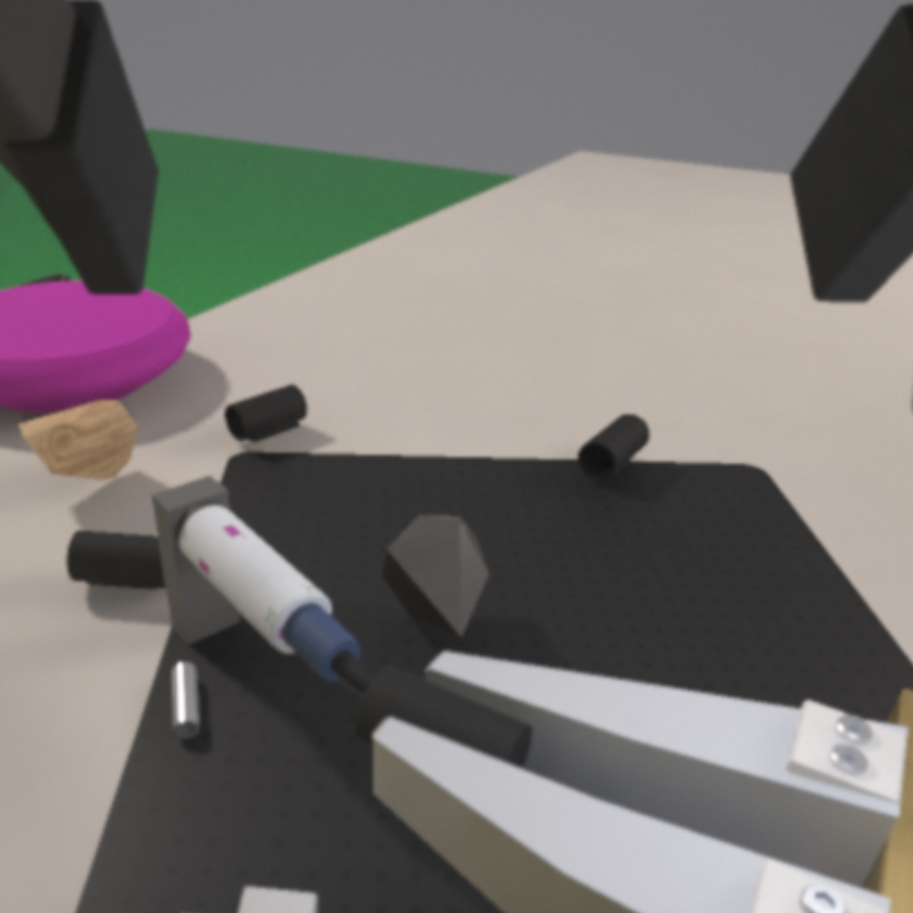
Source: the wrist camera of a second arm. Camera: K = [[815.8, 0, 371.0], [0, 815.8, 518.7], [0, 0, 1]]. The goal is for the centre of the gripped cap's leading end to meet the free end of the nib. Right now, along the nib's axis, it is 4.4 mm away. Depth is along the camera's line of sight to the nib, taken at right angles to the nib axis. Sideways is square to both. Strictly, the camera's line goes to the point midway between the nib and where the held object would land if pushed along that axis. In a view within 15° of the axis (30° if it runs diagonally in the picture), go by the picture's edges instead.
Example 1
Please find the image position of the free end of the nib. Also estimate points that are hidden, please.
[369, 687]
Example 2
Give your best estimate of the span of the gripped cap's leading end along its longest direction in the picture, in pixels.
79 px
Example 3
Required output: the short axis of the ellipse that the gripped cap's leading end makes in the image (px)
29 px
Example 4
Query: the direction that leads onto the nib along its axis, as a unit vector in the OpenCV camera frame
[-0.61, -0.45, 0.65]
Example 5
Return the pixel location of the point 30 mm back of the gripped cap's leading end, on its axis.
[501, 758]
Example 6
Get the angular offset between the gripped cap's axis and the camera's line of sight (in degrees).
68°
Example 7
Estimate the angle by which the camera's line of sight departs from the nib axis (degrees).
57°
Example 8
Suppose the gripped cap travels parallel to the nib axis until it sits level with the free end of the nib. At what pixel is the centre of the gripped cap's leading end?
[363, 690]
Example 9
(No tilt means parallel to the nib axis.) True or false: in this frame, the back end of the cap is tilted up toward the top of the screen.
True
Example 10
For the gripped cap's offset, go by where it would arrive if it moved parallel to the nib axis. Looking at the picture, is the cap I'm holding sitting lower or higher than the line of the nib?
lower
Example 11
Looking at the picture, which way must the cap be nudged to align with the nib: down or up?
Up
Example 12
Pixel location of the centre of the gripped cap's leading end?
[375, 701]
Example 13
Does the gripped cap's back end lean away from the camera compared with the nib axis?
yes
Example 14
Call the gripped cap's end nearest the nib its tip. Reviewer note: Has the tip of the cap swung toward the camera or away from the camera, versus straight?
The tip has swung 9° toward the camera.
